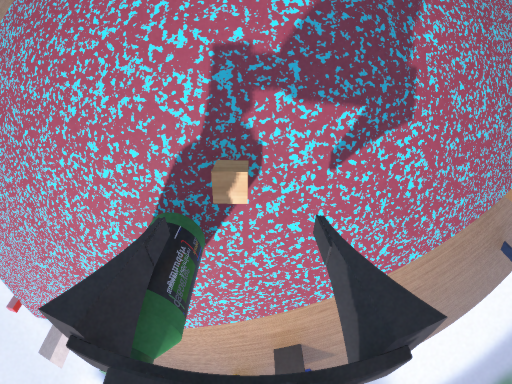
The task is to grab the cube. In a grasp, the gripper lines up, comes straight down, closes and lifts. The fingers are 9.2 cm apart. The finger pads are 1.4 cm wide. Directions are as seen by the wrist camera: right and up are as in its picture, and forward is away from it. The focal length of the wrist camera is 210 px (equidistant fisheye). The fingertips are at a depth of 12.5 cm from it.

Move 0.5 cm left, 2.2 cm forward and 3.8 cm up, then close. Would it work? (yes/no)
yes

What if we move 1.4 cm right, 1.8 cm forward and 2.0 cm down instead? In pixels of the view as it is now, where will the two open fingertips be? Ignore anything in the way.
[197, 249] and [325, 246]
